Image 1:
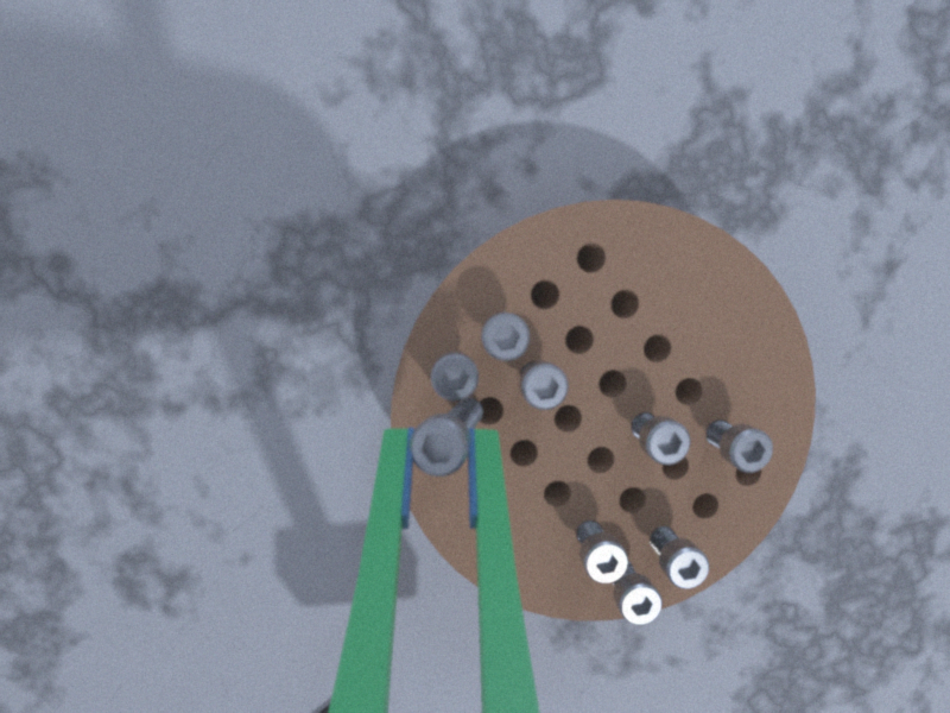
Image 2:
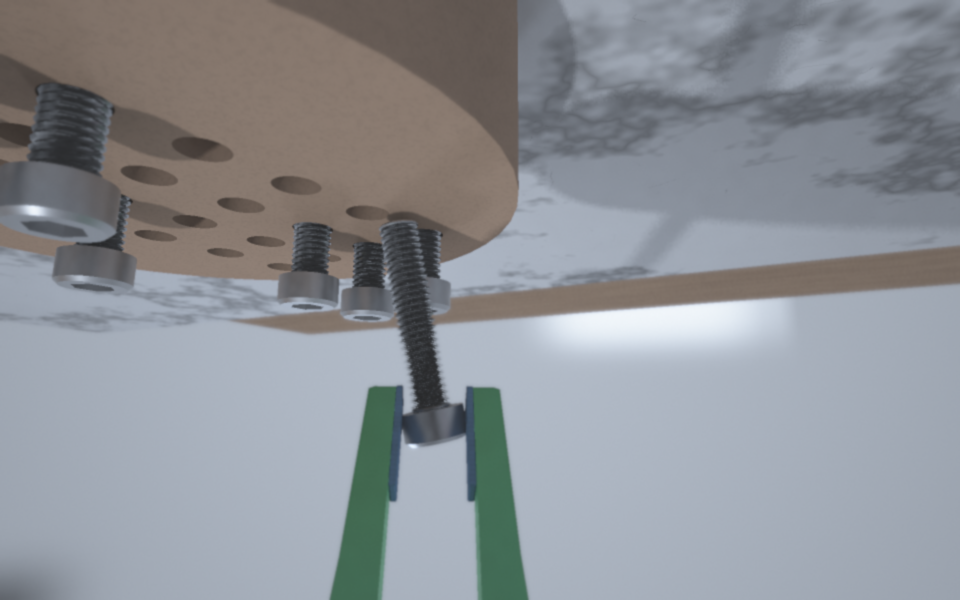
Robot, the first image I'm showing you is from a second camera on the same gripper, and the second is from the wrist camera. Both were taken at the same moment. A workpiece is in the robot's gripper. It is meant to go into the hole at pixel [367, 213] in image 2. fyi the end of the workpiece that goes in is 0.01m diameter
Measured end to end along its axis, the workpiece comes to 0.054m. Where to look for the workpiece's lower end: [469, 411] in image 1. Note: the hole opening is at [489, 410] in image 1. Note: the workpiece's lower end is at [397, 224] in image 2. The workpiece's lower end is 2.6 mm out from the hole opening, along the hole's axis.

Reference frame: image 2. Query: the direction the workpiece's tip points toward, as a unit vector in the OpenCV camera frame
[-0.19, -0.98, 0.11]
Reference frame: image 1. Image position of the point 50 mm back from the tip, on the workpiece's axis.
[440, 444]
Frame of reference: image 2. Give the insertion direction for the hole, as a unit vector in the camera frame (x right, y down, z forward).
[0.01, -0.98, 0.20]
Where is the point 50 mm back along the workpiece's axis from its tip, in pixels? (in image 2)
[434, 425]
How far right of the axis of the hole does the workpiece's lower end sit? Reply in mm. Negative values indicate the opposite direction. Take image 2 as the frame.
7.5
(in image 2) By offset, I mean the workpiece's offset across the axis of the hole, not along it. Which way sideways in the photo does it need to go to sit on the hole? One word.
left
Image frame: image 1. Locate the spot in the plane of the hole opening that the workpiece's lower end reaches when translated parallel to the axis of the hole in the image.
[469, 409]
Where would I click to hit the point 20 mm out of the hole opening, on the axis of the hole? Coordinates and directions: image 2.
[363, 291]
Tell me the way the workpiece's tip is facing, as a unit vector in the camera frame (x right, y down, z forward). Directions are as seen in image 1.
[0.14, -0.06, 0.99]
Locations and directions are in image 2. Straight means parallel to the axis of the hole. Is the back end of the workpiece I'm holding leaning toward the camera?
No.
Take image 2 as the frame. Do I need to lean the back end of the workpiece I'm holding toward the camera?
Yes.
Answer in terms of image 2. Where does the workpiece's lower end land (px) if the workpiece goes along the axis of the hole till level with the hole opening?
[398, 214]
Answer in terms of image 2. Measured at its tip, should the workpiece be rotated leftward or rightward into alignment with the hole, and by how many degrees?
Rightward, 12°
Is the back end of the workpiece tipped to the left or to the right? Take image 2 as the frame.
right
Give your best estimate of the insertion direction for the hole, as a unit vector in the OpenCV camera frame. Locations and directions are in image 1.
[-0.07, -0.14, 0.99]
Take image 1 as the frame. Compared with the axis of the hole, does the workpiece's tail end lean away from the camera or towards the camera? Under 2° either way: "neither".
Towards
